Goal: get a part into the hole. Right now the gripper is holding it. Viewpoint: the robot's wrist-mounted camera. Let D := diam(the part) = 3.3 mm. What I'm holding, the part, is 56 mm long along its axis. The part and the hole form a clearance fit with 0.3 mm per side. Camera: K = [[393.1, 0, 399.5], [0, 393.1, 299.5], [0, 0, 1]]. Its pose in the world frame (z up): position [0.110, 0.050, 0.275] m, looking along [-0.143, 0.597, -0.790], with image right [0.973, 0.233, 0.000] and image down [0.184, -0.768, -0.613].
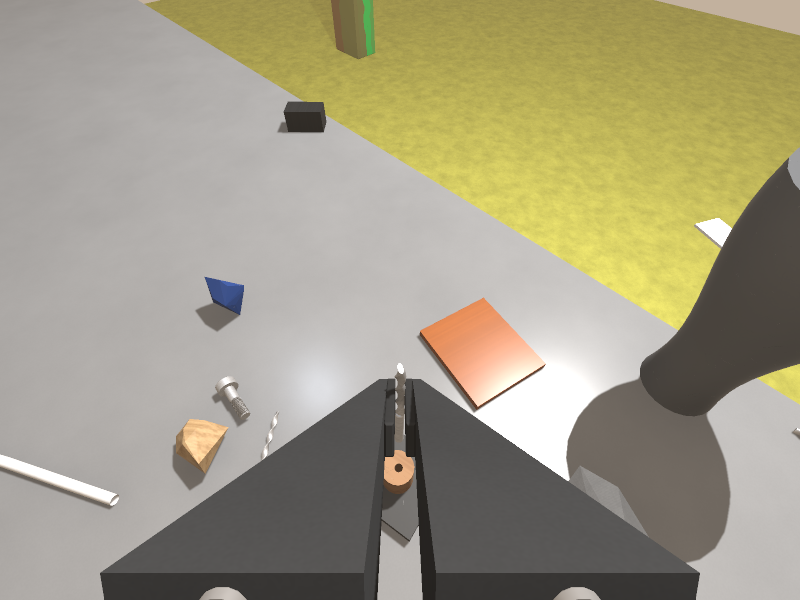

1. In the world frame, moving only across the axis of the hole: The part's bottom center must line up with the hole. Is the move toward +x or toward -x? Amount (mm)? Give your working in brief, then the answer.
Move to the right ≈ -0.2 mm, along [0.97, 0.23, 0.00]
Move toward the bottom of the picture ≈ 0.0 mm, along [0.23, -0.97, 0.00]
x: -0.2 × 0.97 + 0.0 × 0.23 = -0.2 mm
Final answer: 0.2 mm -x
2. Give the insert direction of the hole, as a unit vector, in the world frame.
[0.00, 0.00, -1.00]
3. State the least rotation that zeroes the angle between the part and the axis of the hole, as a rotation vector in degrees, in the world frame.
[0, -1, 0]
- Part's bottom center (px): [398, 438]
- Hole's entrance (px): [398, 467]
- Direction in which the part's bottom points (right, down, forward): [-0.01, 0.61, 0.79]
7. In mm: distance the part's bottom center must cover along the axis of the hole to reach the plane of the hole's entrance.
Unclear from nearly end-on: roughly 27 to 48 mm. A look from the side would help.
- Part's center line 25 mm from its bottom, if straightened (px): [398, 413]
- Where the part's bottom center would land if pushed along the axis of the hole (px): [399, 467]
